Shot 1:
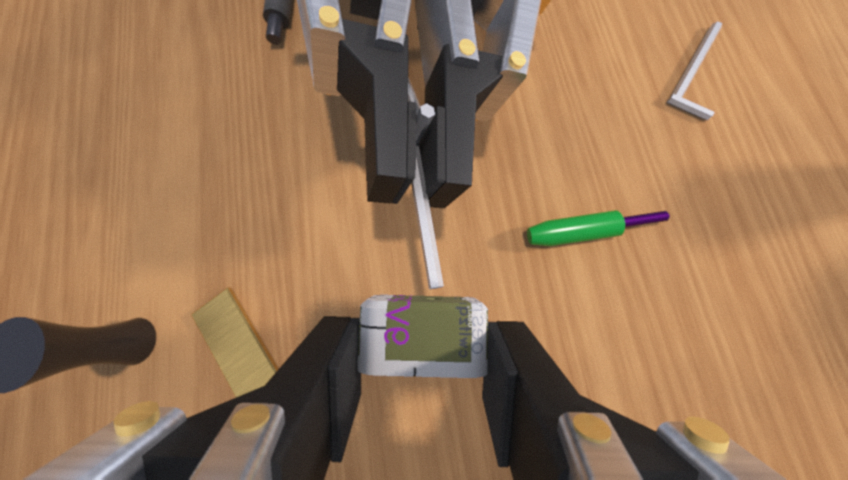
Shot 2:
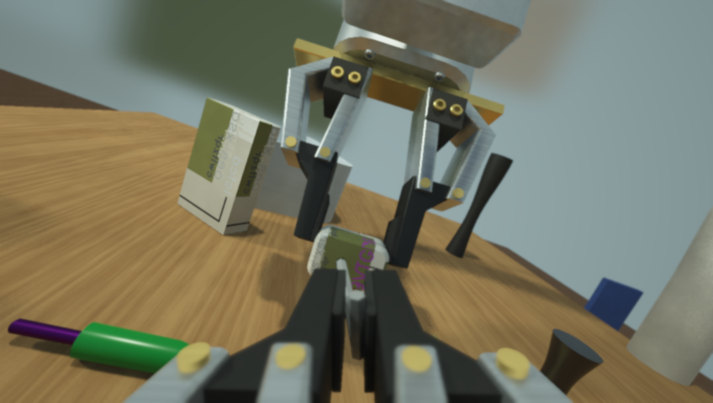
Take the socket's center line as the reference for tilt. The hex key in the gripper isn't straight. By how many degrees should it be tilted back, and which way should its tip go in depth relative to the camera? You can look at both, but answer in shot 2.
10°, tip away from the camera
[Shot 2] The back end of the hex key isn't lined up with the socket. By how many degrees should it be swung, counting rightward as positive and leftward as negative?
-10°
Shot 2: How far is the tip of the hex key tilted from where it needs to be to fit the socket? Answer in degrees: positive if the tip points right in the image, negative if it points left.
-10°
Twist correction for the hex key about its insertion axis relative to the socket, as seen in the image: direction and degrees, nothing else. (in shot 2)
clockwise 19°
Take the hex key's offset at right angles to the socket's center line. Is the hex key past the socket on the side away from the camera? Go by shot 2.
No
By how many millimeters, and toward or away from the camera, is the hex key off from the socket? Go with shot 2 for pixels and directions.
1.0 mm toward the camera.
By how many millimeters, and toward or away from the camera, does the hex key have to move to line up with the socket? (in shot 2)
1.0 mm away from the camera.
